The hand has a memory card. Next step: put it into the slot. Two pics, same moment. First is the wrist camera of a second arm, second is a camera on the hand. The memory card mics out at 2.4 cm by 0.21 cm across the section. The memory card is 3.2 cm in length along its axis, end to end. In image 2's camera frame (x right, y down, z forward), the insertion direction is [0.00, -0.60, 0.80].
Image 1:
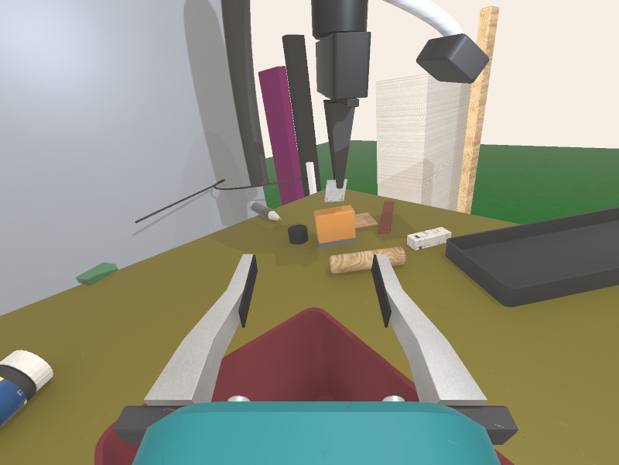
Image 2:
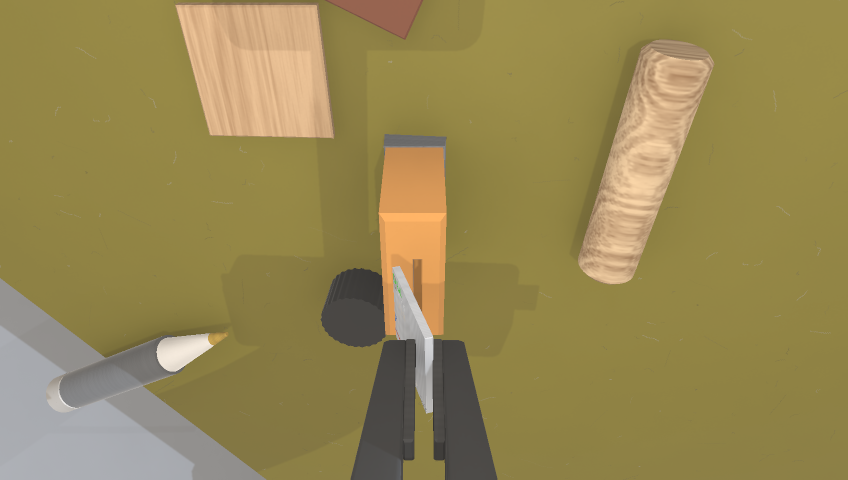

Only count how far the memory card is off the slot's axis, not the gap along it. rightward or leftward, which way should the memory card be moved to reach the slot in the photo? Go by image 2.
rightward
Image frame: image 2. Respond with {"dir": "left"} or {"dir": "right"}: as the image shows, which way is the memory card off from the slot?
{"dir": "left"}
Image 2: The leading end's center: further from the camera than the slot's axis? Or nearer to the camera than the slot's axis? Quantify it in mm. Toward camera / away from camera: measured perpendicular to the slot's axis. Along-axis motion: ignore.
nearer, 5 mm
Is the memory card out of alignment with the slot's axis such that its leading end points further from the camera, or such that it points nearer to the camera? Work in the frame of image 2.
further
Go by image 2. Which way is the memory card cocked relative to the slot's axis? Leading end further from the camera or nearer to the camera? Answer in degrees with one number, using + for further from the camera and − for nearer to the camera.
8
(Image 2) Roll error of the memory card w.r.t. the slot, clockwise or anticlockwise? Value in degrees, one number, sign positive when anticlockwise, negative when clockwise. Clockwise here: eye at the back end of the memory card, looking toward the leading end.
0
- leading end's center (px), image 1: [334, 201]
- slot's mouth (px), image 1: [331, 211]
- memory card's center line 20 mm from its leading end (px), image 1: [335, 188]
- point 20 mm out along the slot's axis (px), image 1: [330, 196]
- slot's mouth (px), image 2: [417, 291]
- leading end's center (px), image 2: [397, 301]
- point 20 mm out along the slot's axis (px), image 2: [416, 339]
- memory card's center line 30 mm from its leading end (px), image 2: [427, 371]
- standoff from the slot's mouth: 10 mm
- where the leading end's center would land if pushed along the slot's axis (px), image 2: [398, 278]
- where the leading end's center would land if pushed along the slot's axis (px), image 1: [334, 208]
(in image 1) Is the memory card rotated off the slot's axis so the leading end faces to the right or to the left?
left
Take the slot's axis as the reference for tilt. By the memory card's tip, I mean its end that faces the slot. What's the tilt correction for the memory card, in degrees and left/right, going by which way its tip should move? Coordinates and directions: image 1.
10° right
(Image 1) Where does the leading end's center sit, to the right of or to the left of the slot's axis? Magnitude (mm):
right, 4 mm
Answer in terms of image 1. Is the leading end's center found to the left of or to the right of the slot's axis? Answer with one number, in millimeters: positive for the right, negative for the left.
4
